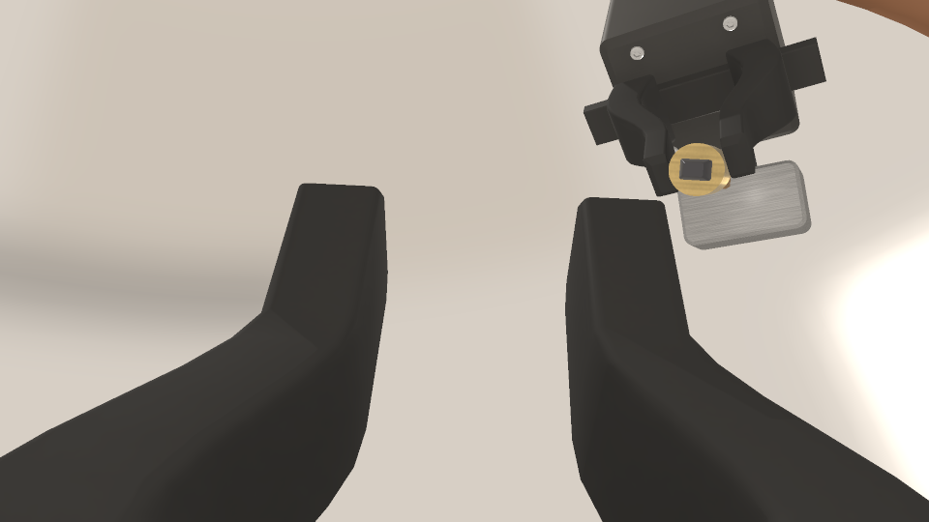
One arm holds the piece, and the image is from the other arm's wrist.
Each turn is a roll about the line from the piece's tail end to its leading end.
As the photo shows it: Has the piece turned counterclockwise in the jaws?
No
